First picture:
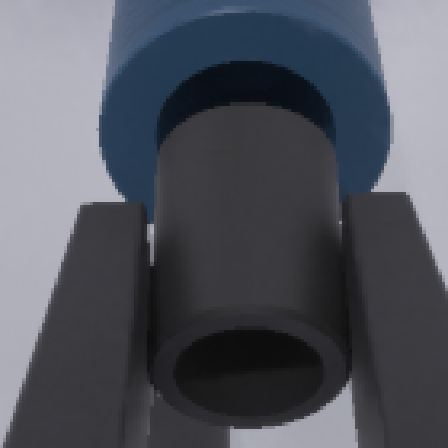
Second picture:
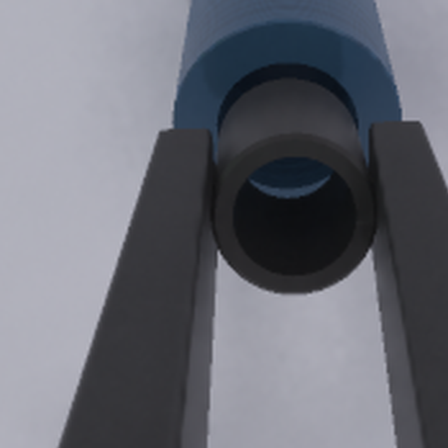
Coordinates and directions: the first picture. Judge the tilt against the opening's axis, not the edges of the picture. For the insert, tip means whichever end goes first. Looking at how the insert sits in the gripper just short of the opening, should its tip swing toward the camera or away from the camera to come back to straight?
Its tip should swing 12° away from the camera.

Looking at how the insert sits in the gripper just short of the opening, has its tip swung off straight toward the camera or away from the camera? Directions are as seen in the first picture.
Its tip has swung 12° toward the camera.

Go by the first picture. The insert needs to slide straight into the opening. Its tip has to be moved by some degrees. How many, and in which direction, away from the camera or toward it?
12 degrees, away from the camera.
